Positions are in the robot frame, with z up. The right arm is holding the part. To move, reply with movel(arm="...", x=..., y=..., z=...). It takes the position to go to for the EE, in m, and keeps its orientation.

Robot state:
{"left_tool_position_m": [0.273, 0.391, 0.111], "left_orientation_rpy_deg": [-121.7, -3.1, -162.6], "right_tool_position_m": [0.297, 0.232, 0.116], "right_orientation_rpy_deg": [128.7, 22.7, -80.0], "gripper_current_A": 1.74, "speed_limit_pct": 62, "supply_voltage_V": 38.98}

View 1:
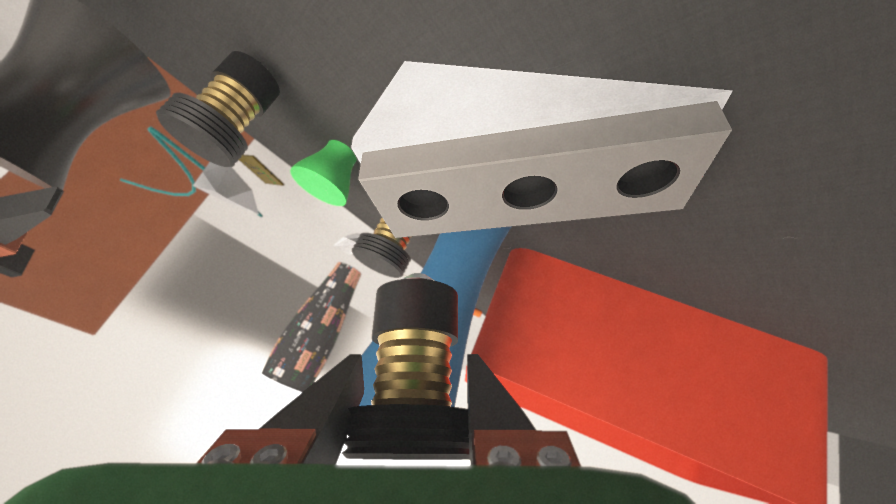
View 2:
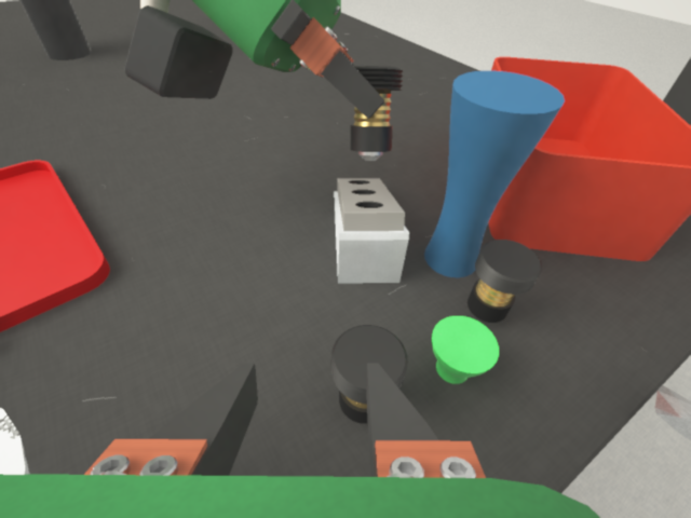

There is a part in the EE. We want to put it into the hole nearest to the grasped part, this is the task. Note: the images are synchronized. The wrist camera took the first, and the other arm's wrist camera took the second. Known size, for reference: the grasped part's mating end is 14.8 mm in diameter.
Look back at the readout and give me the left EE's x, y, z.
[0.273, 0.391, 0.111]
